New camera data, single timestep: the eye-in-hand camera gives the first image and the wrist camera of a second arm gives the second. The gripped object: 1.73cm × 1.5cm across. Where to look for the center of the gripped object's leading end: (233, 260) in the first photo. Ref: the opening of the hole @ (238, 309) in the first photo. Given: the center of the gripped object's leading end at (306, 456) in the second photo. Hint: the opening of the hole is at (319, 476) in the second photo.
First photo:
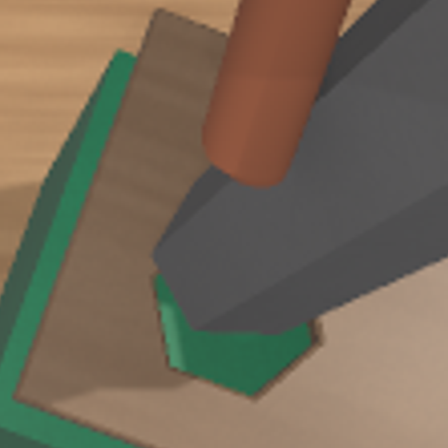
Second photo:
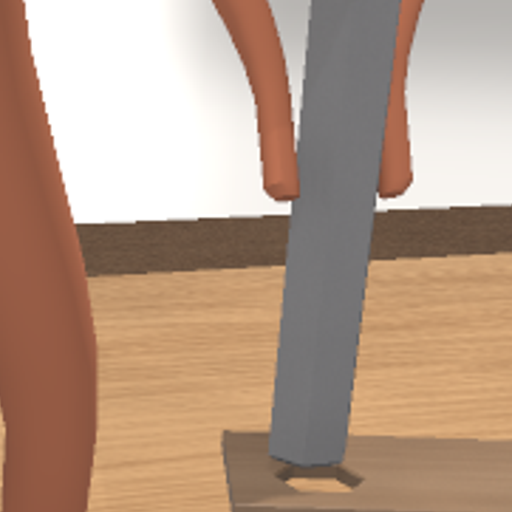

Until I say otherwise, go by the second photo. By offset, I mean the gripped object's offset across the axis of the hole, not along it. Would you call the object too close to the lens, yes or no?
No
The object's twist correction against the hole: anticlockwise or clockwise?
The twist correction is clockwise.
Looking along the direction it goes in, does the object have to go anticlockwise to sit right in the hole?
No
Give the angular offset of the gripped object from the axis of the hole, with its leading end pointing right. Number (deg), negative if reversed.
0
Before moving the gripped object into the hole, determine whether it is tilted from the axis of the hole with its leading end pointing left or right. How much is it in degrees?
0°
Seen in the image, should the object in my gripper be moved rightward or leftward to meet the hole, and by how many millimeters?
Rightward, 3.1 mm
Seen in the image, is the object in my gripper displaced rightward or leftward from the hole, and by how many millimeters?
Leftward, 3.1 mm
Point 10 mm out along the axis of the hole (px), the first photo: (262, 295)
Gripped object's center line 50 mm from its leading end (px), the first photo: (400, 142)
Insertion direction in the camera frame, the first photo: [-0.08, 0.15, 0.99]
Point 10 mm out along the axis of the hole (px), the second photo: (325, 428)
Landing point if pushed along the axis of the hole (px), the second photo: (305, 469)
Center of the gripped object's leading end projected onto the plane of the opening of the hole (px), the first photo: (227, 264)
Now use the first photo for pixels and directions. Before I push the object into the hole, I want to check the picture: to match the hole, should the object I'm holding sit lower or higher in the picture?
lower
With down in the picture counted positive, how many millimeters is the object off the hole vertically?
-4.6 mm
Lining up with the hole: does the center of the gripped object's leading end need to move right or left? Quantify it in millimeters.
Right, 1.0 mm
